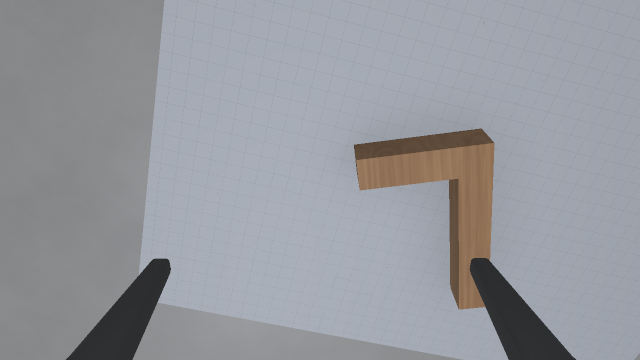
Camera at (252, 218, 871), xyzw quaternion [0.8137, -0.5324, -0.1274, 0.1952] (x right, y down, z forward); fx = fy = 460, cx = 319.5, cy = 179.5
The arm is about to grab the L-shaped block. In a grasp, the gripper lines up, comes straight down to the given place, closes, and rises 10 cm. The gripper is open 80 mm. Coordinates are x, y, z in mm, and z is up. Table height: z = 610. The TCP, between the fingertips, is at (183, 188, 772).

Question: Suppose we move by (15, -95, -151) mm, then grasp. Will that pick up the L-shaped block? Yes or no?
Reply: No
